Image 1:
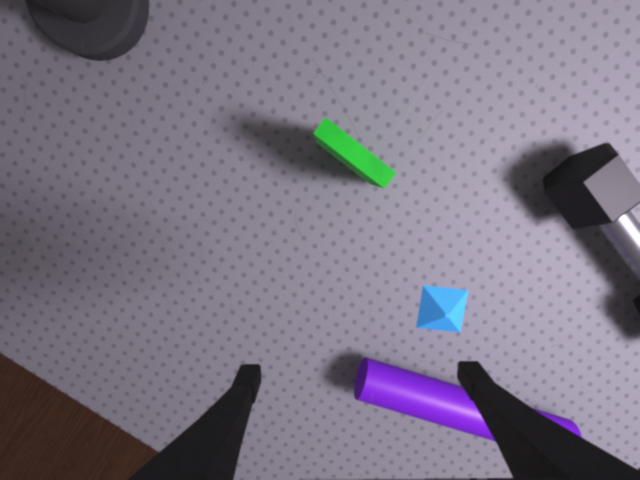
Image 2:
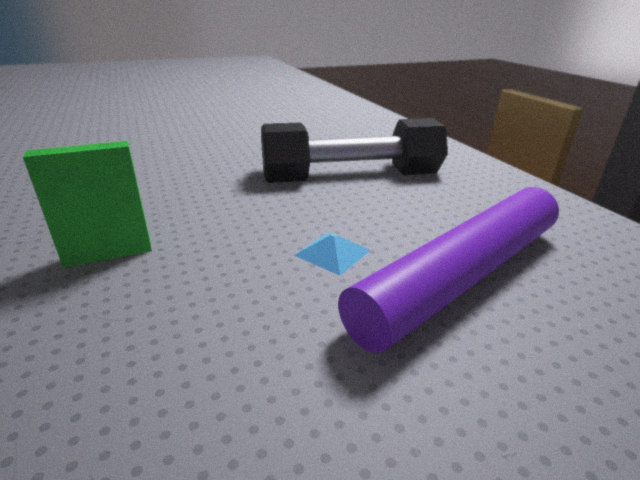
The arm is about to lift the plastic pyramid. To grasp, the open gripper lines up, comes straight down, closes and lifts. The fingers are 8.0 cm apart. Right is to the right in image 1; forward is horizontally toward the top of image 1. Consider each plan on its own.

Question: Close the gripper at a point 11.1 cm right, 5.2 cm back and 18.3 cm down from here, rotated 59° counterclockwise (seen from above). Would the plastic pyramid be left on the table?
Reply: Yes.

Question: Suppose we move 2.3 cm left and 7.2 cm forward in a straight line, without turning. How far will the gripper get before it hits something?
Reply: All the way

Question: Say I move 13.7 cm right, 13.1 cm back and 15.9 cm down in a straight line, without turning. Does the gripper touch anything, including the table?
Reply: Yes.
